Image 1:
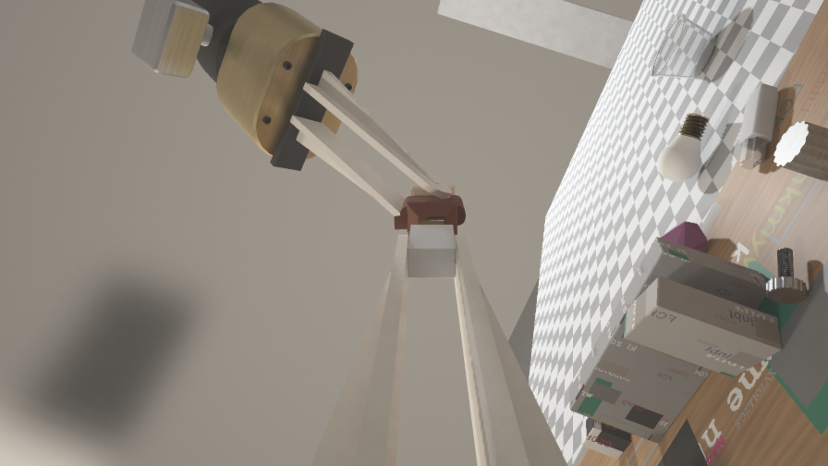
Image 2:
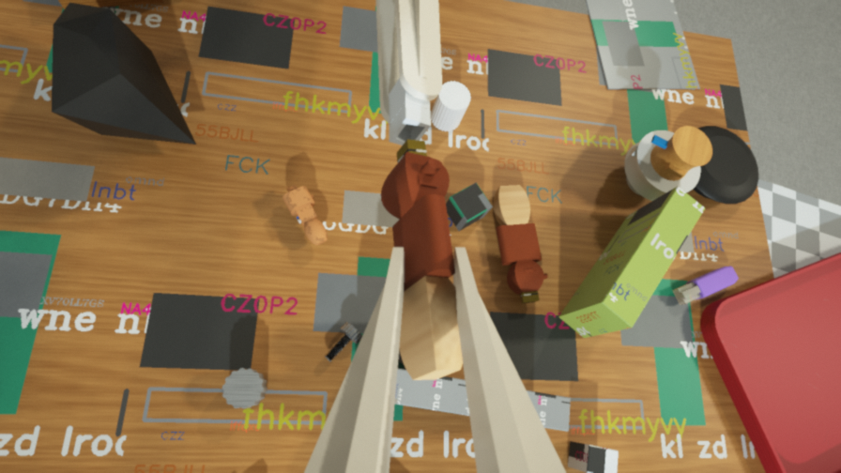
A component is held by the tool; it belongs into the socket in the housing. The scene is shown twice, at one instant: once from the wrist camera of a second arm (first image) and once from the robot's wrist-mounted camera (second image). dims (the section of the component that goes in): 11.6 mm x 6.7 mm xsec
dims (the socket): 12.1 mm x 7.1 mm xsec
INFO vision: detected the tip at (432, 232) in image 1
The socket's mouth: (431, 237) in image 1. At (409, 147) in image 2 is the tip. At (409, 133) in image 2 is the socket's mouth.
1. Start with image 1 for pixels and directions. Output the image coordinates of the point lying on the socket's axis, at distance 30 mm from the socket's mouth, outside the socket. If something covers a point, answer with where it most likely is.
(432, 213)
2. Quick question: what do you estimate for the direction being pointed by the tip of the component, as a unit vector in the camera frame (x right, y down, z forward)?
[-0.02, 0.25, -0.97]
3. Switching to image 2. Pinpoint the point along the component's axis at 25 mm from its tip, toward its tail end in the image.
(416, 206)
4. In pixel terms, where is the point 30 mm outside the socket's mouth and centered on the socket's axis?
(411, 202)
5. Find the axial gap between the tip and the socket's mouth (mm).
6.3
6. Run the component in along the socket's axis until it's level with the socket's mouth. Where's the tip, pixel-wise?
(409, 134)
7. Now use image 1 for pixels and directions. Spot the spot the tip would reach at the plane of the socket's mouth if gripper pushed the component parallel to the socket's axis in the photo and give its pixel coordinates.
(432, 237)
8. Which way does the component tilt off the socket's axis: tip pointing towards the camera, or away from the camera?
Towards
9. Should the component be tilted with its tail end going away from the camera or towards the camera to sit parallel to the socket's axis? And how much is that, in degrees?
5 degrees towards
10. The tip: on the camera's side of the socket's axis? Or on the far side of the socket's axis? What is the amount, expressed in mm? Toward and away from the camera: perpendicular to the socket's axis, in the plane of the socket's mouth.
0.1 mm to the camera's side
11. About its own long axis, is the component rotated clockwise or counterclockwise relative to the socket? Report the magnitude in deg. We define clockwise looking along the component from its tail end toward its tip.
1 degree clockwise
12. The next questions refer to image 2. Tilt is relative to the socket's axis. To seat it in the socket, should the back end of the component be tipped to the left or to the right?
left
